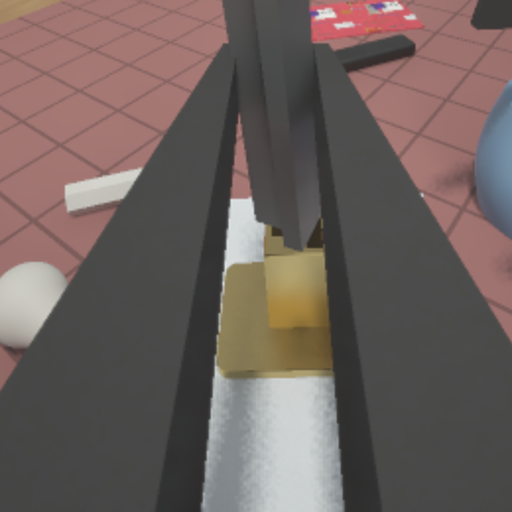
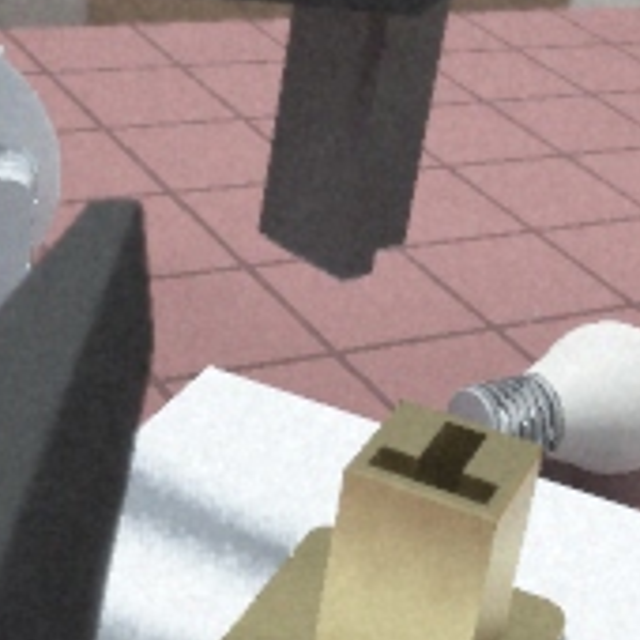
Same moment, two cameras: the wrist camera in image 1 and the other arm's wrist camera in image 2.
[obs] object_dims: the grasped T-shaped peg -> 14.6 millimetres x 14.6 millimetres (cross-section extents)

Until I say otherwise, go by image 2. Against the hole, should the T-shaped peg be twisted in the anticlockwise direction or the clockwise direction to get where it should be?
anticlockwise
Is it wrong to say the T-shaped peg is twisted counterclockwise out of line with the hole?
Yes
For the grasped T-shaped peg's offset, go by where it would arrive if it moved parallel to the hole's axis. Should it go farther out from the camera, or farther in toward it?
Farther in toward the camera, 7.1 mm.
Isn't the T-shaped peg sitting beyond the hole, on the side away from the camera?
Yes
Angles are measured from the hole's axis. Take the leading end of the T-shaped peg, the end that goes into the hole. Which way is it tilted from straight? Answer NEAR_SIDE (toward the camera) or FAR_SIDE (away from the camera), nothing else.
NEAR_SIDE
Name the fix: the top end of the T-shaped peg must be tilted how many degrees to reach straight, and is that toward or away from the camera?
2.6 degrees toward the camera
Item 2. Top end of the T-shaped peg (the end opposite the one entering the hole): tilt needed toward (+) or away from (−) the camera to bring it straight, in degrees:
2.6°
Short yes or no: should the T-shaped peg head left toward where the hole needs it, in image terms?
No
